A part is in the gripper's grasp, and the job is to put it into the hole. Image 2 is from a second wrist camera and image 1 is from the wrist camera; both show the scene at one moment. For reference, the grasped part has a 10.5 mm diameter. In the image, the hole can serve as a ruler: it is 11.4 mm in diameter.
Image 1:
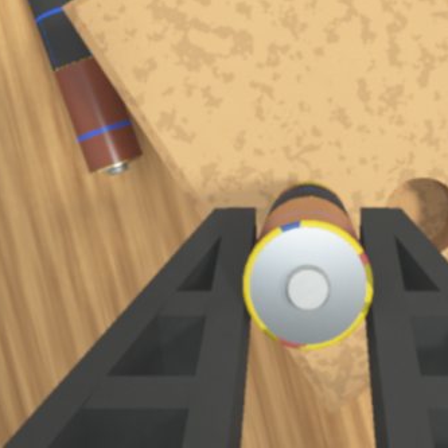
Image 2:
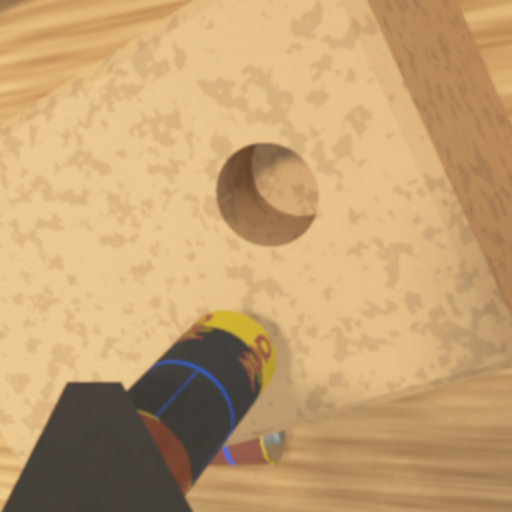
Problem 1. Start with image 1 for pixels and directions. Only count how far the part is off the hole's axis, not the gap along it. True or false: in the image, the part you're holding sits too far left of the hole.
True
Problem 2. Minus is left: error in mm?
-16.4 mm
